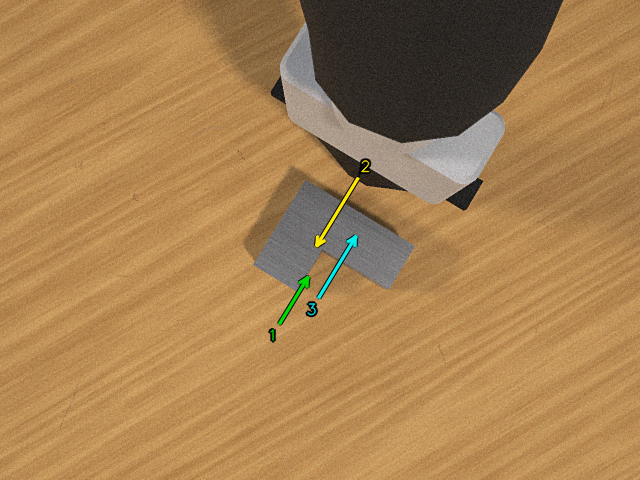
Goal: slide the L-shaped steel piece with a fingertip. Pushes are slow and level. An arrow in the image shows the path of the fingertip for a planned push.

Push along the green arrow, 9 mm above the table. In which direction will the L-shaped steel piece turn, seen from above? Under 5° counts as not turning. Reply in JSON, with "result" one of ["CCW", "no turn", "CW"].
{"result": "no turn"}
